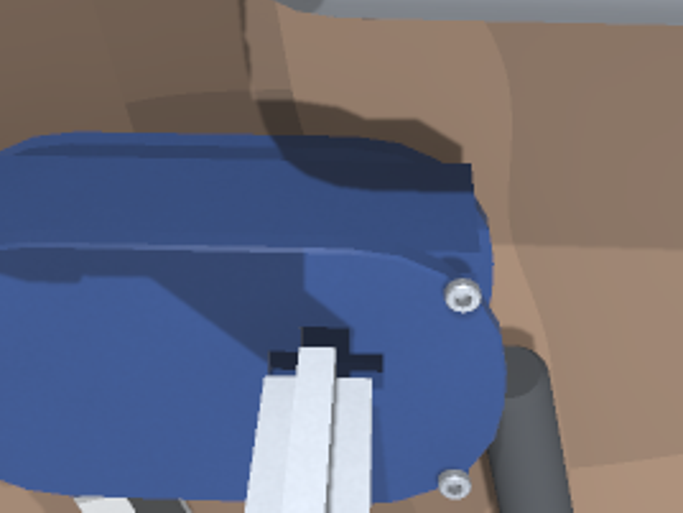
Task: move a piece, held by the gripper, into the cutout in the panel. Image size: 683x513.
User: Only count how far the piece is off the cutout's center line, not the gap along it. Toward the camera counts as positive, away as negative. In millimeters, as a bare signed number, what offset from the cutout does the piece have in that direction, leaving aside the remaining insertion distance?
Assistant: 3.1
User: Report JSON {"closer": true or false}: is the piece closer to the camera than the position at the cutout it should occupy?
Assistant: {"closer": true}
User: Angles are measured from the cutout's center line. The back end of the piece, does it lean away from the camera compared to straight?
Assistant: No
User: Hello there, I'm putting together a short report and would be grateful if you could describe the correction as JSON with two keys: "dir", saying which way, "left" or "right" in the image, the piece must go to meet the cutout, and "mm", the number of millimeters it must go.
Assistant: {"dir": "right", "mm": 0.6}
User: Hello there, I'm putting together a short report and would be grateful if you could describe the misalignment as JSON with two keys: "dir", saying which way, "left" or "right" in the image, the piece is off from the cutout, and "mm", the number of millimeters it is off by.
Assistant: {"dir": "left", "mm": 0.6}
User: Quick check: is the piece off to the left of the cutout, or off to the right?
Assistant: It's off to the left.
